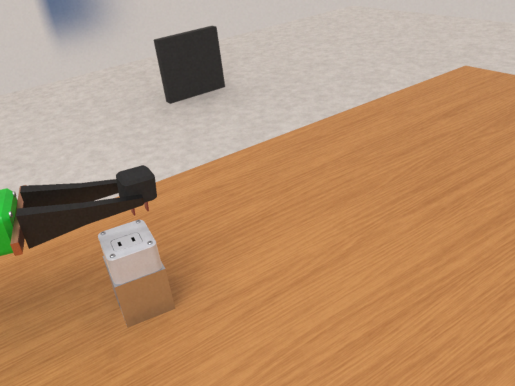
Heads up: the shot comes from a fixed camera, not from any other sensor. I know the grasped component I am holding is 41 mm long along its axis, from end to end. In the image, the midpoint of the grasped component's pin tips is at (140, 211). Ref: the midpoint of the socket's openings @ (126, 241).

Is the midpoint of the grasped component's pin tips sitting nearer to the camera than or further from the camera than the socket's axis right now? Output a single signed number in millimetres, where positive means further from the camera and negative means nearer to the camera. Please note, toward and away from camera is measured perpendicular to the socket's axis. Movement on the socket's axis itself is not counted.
2.0
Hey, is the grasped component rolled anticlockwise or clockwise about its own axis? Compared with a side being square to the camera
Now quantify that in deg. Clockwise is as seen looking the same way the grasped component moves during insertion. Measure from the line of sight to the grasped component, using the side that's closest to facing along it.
Can't tell exactly from this view: probably between 3.0° anticlockwise and 32.0° anticlockwise. A closer look or another angle would help.
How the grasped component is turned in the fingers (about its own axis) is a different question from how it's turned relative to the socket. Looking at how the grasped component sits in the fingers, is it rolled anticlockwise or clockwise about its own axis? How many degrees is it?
Can't tell exactly from this view: somewhere between 5.0° anticlockwise and 34.0° anticlockwise. I'd look again from closer, or from another side.
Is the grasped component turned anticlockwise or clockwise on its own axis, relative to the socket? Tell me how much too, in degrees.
Can't tell exactly from this view: probably between 16.0° clockwise and 14.0° anticlockwise. I'd look again from closer, or from another side.
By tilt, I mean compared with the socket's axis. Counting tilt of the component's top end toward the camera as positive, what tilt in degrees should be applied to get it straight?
-6.7°
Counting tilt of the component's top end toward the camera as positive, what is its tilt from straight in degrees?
6.7°
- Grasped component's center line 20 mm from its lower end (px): (137, 193)
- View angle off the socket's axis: 58.4°
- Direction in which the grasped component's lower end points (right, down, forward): [-0.02, 0.83, 0.56]
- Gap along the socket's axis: 25.2 mm
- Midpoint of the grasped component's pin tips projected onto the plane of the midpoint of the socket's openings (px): (146, 234)
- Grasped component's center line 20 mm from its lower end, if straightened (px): (135, 192)
